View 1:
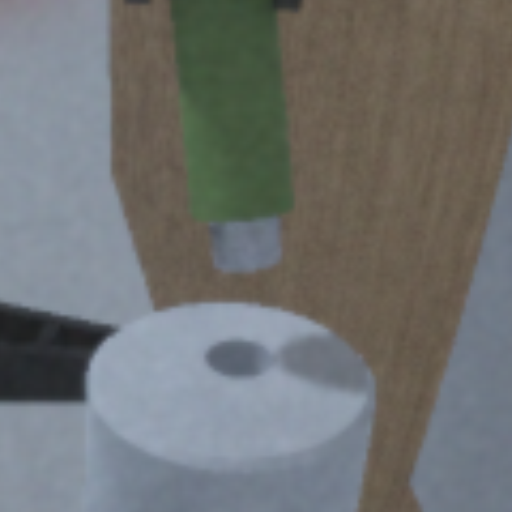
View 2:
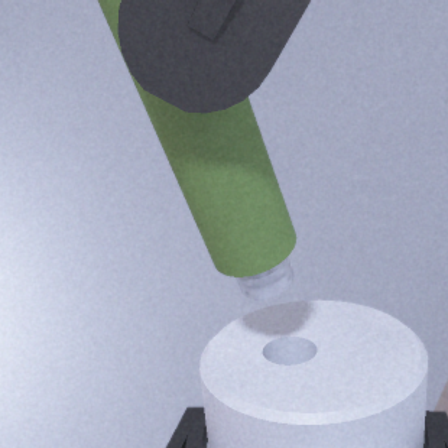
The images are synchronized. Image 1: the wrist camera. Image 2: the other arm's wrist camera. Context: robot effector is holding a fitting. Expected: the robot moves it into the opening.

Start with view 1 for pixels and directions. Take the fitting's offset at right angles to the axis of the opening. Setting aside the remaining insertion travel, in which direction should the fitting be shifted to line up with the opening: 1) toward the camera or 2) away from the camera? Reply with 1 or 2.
1
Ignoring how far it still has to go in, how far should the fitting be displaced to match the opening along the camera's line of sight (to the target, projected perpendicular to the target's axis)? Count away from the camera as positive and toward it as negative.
-2.6 mm
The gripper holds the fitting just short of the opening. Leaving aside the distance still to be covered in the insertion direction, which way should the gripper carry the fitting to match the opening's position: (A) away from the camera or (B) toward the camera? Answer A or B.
B
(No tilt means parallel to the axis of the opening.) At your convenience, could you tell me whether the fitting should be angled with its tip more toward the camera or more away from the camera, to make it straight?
Away
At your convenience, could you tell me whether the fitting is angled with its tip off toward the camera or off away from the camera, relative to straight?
Toward
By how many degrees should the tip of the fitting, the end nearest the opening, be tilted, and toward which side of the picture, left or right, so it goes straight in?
9.5° to the left
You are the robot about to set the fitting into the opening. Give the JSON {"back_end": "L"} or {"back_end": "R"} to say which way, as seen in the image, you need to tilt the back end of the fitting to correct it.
{"back_end": "R"}
